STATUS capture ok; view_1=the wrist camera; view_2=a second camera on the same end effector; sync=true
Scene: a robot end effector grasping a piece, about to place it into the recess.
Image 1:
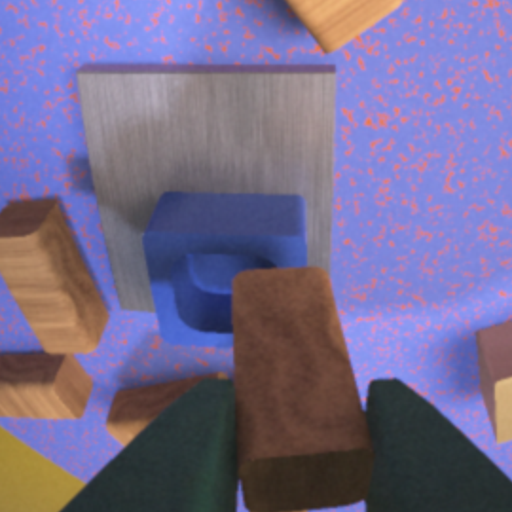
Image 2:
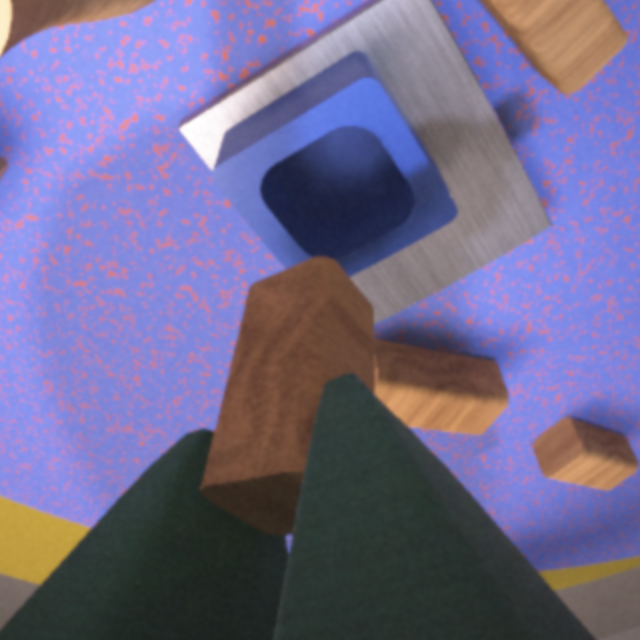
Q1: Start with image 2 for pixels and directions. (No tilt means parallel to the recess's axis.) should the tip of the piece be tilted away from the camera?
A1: yes
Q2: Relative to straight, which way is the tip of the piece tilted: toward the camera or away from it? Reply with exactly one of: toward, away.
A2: toward
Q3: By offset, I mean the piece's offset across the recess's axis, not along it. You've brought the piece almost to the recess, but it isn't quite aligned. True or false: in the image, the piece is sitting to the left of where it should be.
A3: True
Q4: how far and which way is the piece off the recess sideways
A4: 7 mm left
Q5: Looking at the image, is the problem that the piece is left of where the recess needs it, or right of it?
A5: It's left of it.
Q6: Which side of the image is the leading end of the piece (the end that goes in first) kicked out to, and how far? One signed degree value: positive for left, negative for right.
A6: -6°
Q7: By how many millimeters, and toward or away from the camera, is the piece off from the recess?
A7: 15 mm away from the camera.
